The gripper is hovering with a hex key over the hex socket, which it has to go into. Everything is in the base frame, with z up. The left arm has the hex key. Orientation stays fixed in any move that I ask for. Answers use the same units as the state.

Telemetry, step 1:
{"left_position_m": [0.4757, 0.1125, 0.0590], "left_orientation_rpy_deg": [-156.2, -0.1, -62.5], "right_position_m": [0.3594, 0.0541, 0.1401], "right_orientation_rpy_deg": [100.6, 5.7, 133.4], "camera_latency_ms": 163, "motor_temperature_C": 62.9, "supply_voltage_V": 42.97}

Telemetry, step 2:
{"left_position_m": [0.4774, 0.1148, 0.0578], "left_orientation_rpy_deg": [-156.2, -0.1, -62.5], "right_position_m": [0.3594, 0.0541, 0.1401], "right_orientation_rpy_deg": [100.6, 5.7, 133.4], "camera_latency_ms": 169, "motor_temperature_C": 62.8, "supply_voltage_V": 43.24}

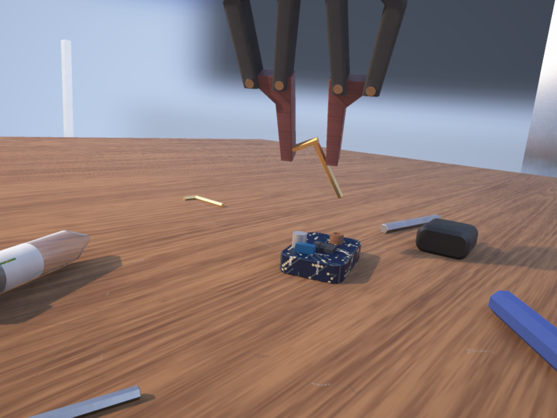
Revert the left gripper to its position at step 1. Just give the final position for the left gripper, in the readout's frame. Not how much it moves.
[0.4757, 0.1125, 0.0590]
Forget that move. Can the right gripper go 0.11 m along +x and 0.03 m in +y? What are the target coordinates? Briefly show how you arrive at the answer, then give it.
Now at [0.3594, 0.0541, 0.1401]
Move by [0.1100, 0.0300, 0.0000]
x: 0.3594 + 0.1100 = 0.4694
y: 0.0541 + 0.0300 = 0.0841
z: 0.1401 + 0.0000 = 0.1401
So: [0.4694, 0.0841, 0.1401]
